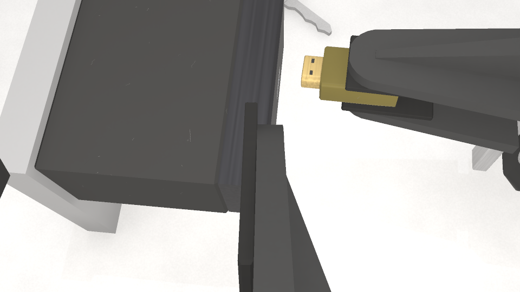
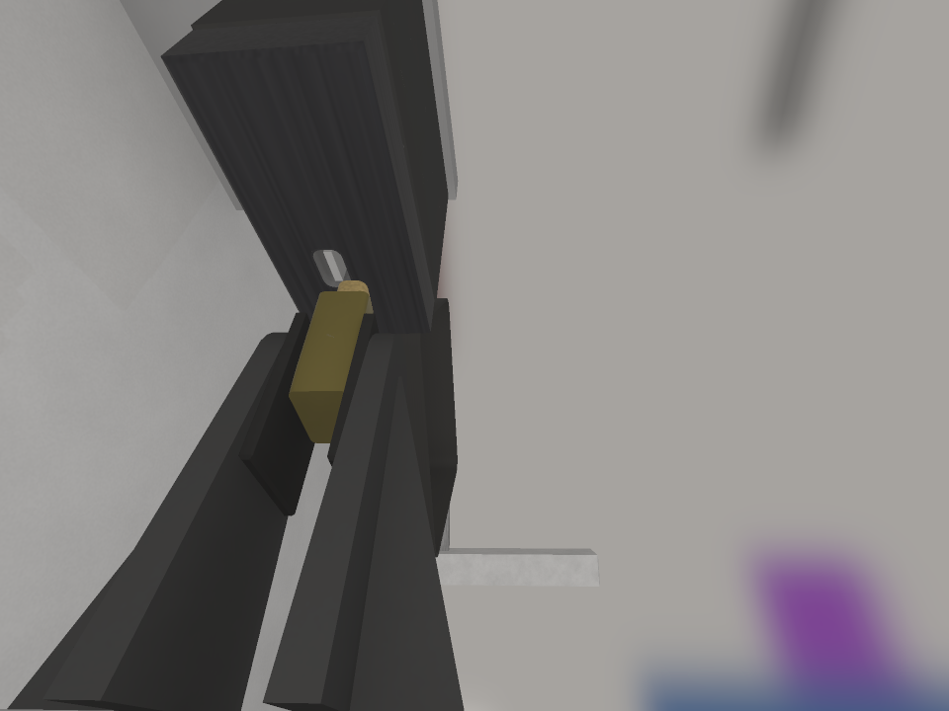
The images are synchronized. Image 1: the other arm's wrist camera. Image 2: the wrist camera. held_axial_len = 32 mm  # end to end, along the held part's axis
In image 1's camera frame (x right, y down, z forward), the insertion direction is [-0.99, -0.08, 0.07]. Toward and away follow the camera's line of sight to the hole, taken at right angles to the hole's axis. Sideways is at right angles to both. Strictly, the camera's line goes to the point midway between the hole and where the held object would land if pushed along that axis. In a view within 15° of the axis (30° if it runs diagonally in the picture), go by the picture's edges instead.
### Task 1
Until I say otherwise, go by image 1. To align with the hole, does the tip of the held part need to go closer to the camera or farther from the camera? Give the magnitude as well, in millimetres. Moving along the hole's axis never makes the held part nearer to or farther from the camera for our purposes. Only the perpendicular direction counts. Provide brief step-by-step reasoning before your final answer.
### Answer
Image 1: tip at (302, 71), hole at (278, 83)
Image 2: tip at (356, 299), hole at (332, 269)
Let g be the gap along the axis, d the offset away from image 1's camera, and s the offset downward in image 1
s ≈ -4.9 mm
In image 1 it looks 8.1 mm out along the axis: 1.0 g + 0.05 d = 8.1
In image 2 it looks 4.5 mm out along the axis: 0.7 g + 0.62 d - 0.36 s = 4.5
Solving: g = 8.4 mm, d = -5.0 mm
So: farther, 5.0 mm

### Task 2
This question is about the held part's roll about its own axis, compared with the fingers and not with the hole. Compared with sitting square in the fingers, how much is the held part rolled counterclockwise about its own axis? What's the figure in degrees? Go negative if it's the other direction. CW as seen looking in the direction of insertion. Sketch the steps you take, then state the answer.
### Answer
Across its tip, its midline runs from (300, 84) to (305, 58)
Square in the fingers, that would run from (300, 84) to (305, 58)
So it's rolled about 0°
So: 0

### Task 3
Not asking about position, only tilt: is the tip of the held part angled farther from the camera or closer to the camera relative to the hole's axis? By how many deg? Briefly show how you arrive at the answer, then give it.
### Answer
If it were straight, the held part would be seen about 90° from end-on
It's seen about 86° from end-on
Its back end leans 90 - 86 = 4° closer to the camera, so its tip points farther from the camera
So: farther, 4°

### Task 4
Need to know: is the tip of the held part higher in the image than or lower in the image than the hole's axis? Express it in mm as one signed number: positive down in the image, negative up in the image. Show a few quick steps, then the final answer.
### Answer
Tip at (302, 71), hole at (278, 83)
Gap along the axis ≈ 8.3 mm
Pushed straight in, it lands at (278, 69)
Its miss has a component of 14.1 px up in the image
Scale that way ≈ 2.9 px/mm
Offset = 14.1 / 2.9 = 4.9 mm
So: -4.9

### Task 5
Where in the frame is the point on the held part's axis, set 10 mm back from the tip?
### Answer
(332, 73)

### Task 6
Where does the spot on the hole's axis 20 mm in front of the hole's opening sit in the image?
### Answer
(335, 87)

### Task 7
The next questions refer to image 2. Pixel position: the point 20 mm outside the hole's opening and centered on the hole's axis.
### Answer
(310, 334)

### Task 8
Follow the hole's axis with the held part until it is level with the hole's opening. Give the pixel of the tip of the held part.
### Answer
(363, 273)
